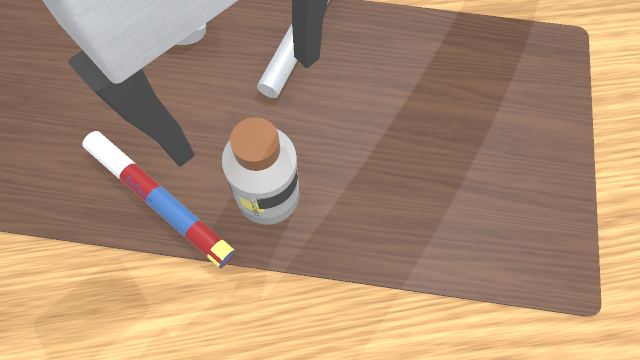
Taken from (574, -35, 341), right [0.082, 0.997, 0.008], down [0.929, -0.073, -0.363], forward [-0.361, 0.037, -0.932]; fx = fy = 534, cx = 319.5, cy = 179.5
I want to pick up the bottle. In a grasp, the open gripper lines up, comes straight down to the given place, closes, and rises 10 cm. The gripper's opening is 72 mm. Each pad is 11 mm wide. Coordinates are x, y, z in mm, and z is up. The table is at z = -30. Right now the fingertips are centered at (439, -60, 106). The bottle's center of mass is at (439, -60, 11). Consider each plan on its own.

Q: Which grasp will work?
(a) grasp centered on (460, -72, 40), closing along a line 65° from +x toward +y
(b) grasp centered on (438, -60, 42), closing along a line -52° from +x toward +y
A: (b)

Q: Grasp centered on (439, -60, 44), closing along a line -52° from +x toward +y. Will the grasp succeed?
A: Yes

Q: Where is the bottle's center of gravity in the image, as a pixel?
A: (262, 173)
